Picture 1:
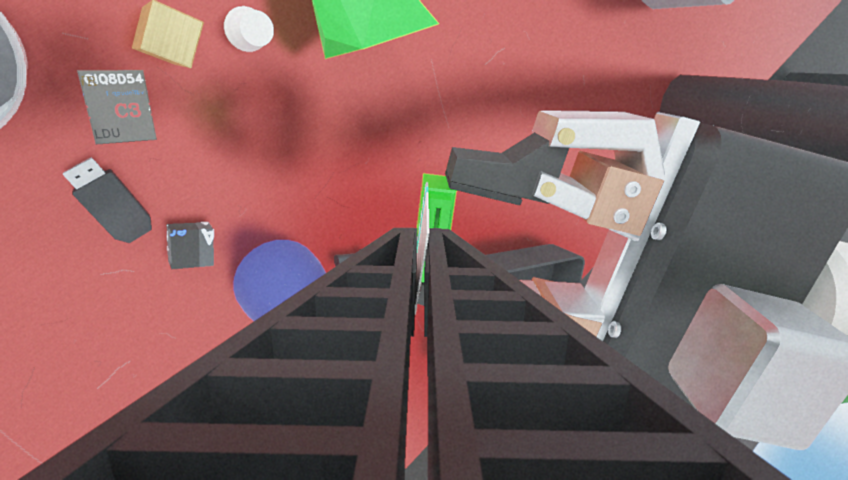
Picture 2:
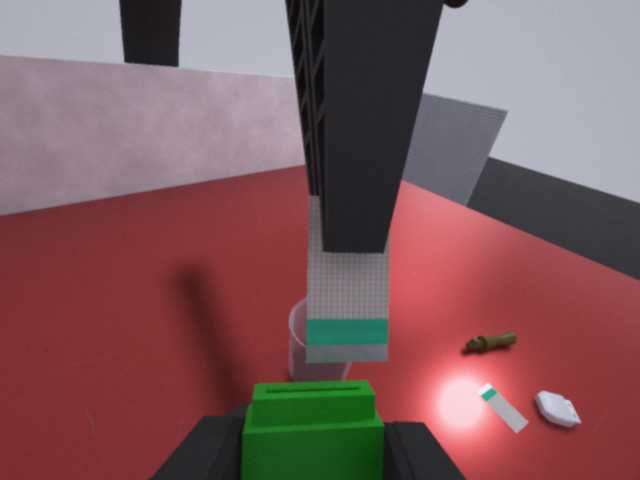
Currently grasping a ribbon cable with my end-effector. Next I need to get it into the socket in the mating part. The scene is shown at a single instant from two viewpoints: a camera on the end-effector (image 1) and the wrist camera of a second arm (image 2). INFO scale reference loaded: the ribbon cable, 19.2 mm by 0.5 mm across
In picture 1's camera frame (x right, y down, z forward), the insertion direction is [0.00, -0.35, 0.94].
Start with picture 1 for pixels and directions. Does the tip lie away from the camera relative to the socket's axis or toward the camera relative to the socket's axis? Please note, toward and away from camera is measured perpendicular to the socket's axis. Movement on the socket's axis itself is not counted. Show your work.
Picture 1: tip at (421, 217), socket at (434, 242)
Picture 2: tip at (347, 361), socket at (313, 389)
Let g be the gap along the axis, d the offset away from picture 1's camera, and s the offset to the right in picture 1
s ≈ -3.2 mm
In picture 1 it looks -6.9 mm out along the axis: 0.35 g + 0.93 d + 0.03 s = -6.9
In picture 2 it looks 5.8 mm out along the axis: 0.89 g - 0.12 d - 0.43 s = 5.8
Solving: g = 3.8 mm, d = -8.7 mm
=> Toward
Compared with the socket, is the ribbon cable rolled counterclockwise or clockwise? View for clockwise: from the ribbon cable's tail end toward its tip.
Clockwise
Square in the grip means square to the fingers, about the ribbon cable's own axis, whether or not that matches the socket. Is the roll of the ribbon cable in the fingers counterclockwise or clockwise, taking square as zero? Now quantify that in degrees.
Clockwise, 7°
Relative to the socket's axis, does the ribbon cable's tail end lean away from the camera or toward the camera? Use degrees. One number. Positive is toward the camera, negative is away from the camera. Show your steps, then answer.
Tip at (421, 217)
30 mm back along its center line: (420, 262)
If it were straight, that would be at (420, 260)
The difference has a component of 1.1 px away from the camera
At about 4.41 px/mm, that's 1.1 / 4.41 = 0.2 mm
Its tail end leans asin(0.2 / 30) = 0° that way
=> 0
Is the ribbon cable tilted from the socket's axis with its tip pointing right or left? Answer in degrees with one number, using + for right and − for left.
0
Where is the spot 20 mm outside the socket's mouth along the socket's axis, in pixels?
(435, 271)
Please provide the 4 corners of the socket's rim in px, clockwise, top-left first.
(436, 208), (441, 208), (432, 274), (427, 274)
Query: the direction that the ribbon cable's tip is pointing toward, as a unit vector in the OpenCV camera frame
[0.00, -0.36, 0.93]
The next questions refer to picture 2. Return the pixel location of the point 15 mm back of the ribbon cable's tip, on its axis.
(348, 297)
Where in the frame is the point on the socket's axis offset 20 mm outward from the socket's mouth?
(316, 295)
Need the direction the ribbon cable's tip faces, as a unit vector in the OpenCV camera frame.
[-0.02, 1.00, -0.01]
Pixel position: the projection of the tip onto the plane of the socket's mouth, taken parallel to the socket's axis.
(346, 378)
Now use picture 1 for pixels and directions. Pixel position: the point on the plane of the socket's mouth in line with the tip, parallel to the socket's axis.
(421, 213)
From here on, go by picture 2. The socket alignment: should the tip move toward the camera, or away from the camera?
Toward
